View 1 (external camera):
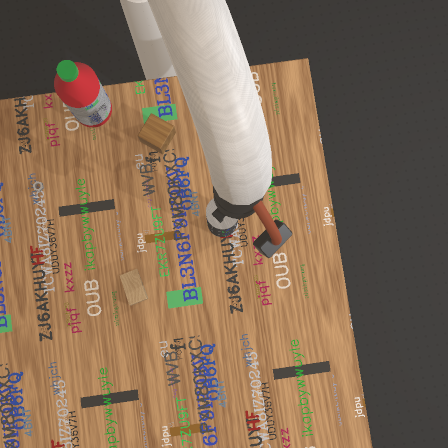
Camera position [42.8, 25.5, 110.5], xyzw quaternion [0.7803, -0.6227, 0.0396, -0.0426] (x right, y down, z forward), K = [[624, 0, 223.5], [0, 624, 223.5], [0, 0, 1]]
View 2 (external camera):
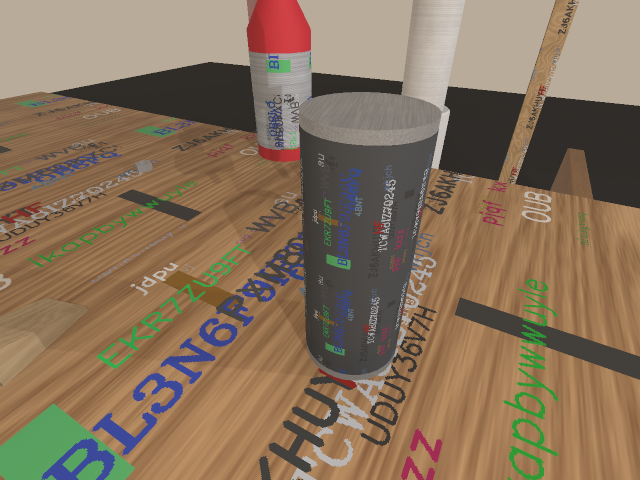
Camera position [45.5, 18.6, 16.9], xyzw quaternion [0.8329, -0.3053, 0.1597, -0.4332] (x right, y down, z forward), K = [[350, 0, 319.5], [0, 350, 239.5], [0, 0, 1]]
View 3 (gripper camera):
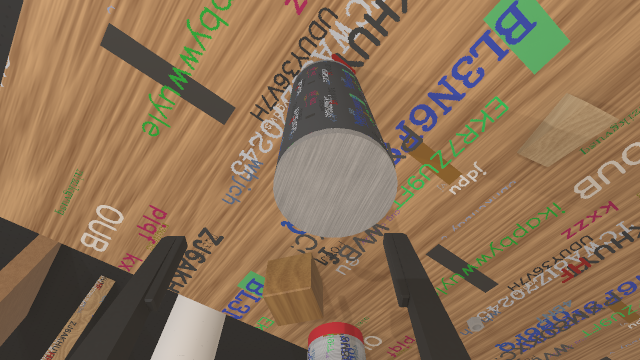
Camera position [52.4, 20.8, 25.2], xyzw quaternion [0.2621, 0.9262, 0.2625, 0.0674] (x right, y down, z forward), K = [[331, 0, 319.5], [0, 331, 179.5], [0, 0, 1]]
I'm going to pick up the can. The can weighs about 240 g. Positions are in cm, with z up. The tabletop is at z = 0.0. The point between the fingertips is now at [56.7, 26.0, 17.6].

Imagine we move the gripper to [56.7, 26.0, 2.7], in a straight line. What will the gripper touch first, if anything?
The can

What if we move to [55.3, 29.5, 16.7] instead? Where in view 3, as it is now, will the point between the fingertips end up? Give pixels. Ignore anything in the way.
[374, 266]

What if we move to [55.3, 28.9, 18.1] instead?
[372, 289]
